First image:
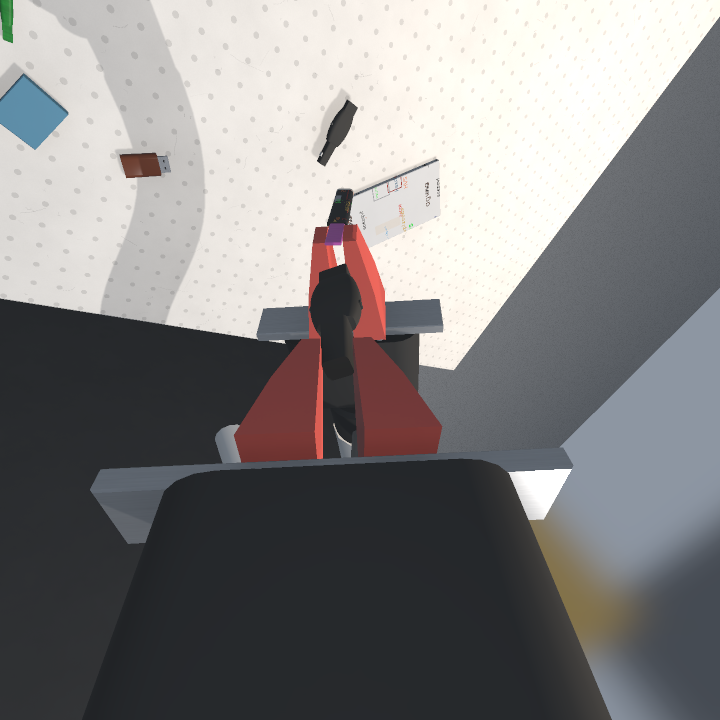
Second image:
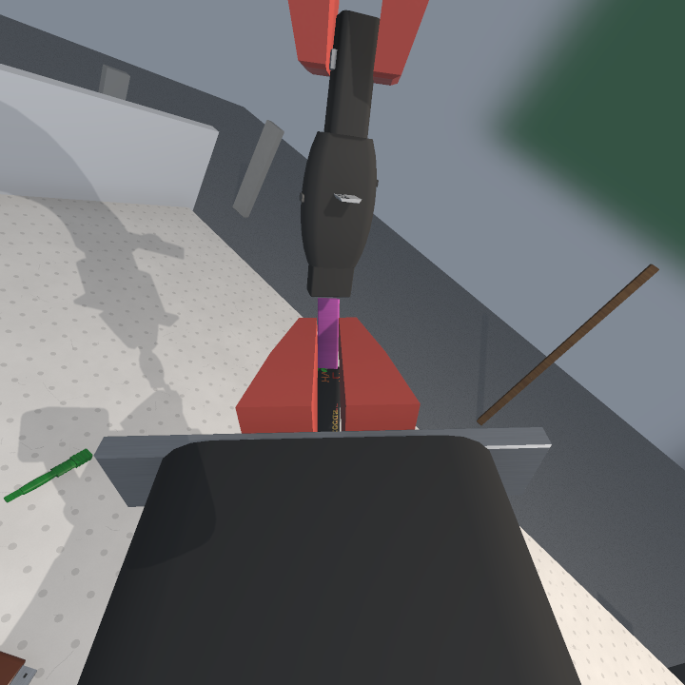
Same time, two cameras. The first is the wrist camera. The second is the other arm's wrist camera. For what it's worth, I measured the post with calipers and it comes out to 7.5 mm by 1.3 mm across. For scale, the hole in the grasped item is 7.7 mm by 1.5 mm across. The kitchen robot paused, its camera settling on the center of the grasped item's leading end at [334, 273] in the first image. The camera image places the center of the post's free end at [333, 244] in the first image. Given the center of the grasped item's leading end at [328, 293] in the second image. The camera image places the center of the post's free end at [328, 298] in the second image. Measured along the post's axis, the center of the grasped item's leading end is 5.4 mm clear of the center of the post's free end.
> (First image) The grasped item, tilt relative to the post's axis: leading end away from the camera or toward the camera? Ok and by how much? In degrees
toward, 1 degree
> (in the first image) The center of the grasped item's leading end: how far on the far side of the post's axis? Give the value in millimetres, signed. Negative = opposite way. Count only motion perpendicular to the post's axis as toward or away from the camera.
10.8
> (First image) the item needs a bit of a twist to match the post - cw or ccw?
cw
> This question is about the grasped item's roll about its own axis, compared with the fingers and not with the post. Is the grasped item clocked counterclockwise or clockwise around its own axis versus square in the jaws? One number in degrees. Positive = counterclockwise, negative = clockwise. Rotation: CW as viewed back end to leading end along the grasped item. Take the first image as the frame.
19
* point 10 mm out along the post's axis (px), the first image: [331, 252]
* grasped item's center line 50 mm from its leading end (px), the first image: [337, 339]
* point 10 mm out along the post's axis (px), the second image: [328, 269]
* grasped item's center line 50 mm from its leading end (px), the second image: [348, 102]
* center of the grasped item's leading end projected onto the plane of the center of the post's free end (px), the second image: [328, 310]
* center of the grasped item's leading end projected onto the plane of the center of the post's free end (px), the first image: [335, 268]
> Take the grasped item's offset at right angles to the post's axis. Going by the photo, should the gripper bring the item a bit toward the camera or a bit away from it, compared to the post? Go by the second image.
A bit away from the camera, 11.4 mm.
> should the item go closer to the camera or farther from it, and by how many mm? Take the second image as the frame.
farther from the camera, 11.4 mm
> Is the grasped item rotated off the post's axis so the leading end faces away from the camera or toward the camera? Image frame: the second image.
away
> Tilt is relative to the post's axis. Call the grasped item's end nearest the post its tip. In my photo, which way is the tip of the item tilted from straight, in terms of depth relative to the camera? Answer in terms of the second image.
Away from the camera
